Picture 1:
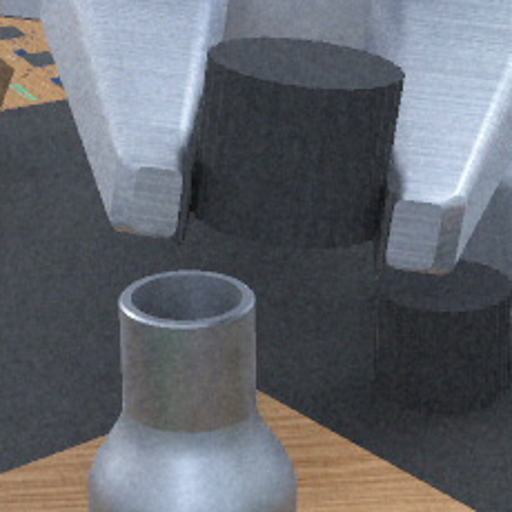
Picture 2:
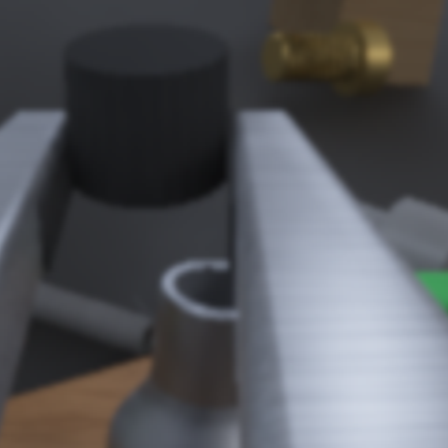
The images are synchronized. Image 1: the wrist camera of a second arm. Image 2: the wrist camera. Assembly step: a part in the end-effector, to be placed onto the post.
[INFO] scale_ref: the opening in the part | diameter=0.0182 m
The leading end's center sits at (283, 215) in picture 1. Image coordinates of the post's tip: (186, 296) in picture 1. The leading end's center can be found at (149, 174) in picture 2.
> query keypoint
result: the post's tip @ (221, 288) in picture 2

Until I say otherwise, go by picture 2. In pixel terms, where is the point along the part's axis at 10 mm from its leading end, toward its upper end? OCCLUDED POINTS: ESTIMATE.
(147, 106)
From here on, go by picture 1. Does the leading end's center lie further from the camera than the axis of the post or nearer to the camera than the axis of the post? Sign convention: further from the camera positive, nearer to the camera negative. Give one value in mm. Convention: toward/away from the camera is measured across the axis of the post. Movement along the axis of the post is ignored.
-6
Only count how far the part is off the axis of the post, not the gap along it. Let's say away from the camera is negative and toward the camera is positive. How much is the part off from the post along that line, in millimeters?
+6 mm
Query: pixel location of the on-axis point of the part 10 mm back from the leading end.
(295, 133)
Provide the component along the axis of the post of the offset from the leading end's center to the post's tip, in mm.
13
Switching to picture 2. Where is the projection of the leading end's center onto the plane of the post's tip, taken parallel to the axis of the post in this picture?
(138, 259)
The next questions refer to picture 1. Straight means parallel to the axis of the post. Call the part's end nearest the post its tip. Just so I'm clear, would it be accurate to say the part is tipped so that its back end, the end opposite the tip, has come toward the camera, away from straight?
No
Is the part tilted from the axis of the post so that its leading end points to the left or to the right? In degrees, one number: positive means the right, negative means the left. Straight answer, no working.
-8
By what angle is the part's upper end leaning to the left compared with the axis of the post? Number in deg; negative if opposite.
-8
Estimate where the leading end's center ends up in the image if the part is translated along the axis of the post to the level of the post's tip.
(283, 318)
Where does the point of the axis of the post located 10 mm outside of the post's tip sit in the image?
(184, 221)
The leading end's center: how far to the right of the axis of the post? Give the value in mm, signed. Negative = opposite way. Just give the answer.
12
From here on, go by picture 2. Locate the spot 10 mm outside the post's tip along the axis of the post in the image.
(231, 222)
